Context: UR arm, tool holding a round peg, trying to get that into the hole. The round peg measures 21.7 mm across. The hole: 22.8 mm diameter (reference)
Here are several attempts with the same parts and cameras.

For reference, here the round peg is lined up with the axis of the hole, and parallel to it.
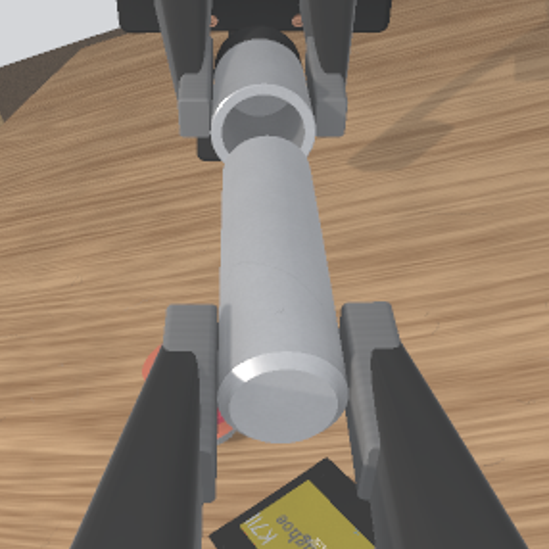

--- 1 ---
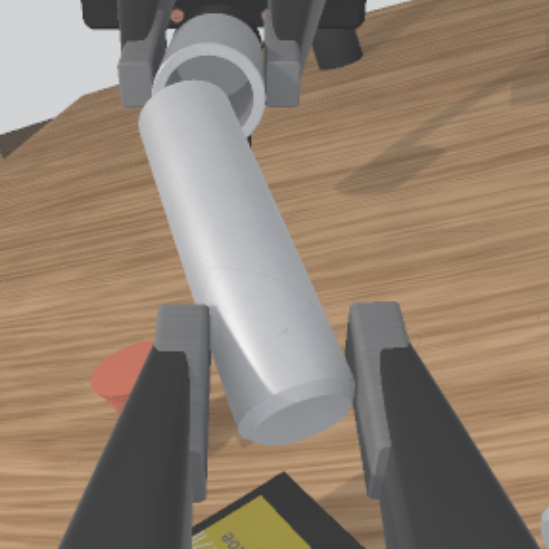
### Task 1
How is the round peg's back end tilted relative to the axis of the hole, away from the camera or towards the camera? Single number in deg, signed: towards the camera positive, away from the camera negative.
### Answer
-20
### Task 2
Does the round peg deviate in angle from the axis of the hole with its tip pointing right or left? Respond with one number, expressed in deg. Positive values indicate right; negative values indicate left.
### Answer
-23
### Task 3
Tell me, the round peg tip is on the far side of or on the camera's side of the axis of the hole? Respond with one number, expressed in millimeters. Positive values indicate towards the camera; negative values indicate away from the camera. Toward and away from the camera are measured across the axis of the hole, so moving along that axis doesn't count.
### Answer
1.1
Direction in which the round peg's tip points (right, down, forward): [-0.29, -0.71, 0.64]
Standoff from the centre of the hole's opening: 16.6 mm
